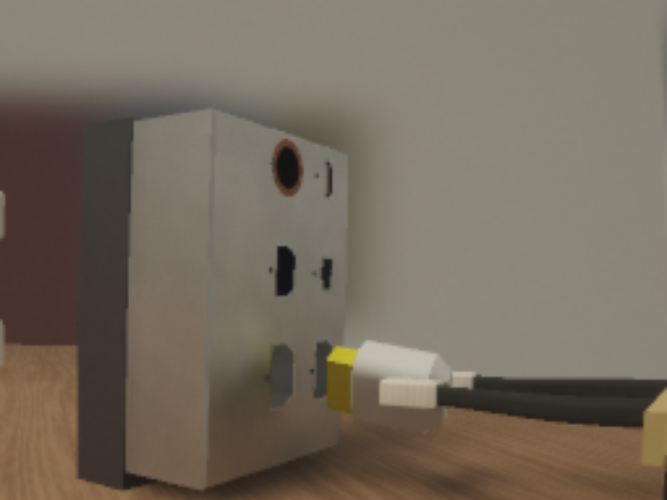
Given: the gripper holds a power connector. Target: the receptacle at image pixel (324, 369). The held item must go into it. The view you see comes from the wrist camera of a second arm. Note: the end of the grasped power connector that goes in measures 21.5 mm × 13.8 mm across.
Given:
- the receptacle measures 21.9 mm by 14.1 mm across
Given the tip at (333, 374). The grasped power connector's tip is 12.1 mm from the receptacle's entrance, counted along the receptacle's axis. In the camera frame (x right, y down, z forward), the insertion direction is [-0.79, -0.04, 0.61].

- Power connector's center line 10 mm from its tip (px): (359, 379)
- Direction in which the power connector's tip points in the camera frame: [-0.89, -0.16, 0.44]
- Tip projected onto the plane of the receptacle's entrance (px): (304, 371)

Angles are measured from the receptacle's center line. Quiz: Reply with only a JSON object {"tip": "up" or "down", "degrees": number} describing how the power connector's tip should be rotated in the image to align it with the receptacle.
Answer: {"tip": "down", "degrees": 6}

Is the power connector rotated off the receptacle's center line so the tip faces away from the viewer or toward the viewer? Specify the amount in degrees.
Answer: 12° toward

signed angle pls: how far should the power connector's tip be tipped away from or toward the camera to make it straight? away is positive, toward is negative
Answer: +12°

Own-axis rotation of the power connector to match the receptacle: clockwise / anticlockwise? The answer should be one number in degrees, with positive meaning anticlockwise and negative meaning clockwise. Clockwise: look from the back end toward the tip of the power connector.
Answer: -28

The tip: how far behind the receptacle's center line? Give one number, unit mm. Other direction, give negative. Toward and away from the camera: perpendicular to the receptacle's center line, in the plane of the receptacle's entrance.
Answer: -15

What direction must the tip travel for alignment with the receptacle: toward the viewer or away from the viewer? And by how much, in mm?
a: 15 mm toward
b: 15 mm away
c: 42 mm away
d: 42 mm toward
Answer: b
